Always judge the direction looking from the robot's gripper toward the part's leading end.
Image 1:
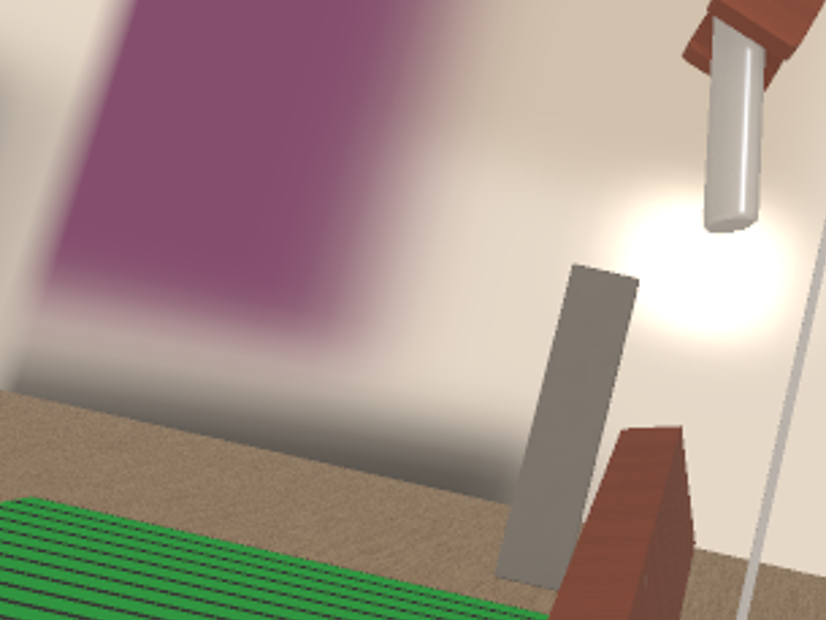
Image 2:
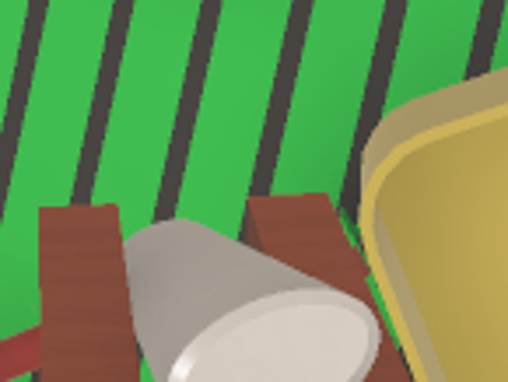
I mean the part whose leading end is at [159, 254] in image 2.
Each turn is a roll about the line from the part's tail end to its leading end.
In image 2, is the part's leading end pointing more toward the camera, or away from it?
away
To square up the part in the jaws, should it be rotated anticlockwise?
no
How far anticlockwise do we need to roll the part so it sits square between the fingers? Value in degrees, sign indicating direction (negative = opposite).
-21
